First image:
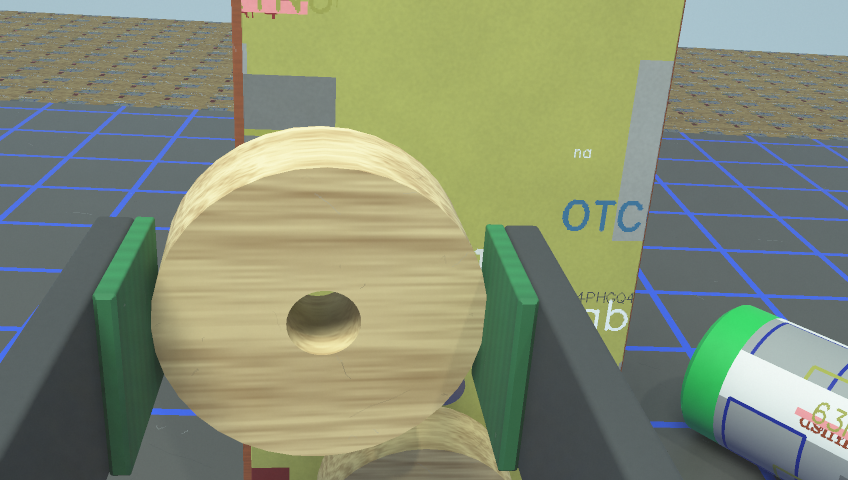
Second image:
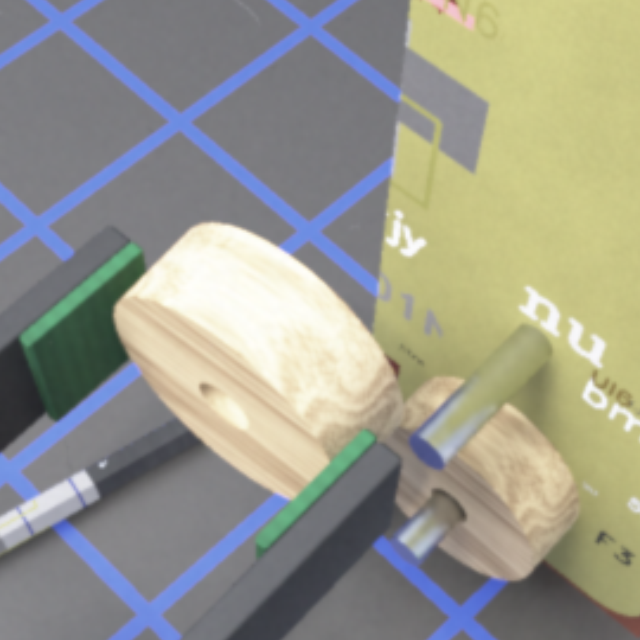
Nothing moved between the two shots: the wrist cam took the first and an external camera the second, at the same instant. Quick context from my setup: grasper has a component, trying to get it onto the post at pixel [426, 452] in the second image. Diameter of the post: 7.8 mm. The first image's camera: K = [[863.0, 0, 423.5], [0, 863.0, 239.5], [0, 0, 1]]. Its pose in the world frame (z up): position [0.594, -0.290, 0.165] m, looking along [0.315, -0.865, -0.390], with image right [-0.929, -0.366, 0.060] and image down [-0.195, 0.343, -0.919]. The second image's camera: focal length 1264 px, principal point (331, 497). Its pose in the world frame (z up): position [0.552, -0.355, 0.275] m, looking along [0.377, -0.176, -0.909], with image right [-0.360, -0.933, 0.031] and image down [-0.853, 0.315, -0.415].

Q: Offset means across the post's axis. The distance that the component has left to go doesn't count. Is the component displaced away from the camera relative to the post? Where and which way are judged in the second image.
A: No
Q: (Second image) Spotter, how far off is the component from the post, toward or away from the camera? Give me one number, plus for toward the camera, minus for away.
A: +19.1 mm
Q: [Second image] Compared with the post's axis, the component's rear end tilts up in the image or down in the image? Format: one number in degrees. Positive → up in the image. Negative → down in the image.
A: -4
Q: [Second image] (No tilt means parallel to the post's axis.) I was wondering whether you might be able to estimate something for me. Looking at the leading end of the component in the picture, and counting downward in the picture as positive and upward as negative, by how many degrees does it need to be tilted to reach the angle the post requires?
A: +4°
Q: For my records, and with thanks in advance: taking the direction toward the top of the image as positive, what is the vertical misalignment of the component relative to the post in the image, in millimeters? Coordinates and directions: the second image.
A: +28.6 mm
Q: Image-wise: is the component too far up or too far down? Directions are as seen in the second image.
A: Too far up
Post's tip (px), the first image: (442, 386)
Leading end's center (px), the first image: (318, 266)
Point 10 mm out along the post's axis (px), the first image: (450, 420)
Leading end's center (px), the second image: (291, 333)
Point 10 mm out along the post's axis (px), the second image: (387, 492)
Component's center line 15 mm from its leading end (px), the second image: (227, 402)
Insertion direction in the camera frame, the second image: [0.67, -0.67, 0.33]
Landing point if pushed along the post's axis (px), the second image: (338, 290)
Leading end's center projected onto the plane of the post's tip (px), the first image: (319, 238)
